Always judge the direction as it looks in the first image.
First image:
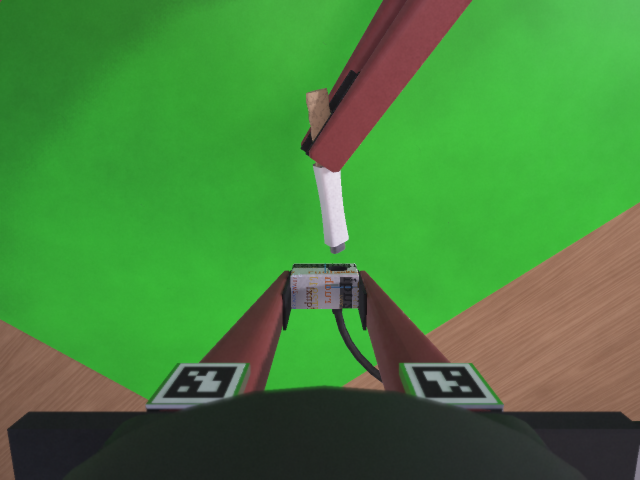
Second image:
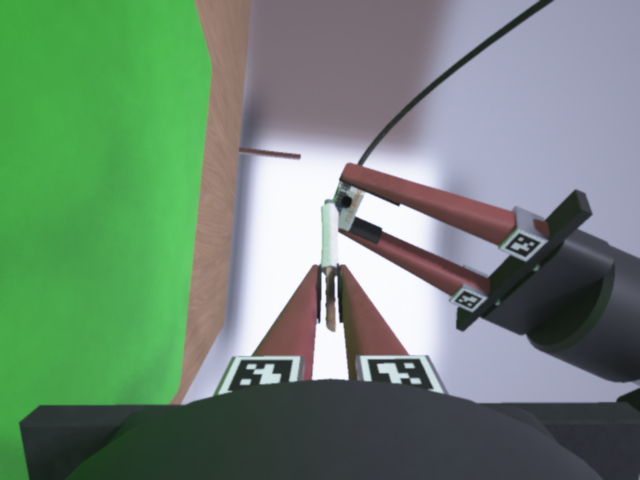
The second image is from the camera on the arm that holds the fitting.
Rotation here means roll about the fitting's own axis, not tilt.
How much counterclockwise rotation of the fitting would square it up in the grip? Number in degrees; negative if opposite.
-21
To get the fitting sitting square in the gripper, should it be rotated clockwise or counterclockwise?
Clockwise
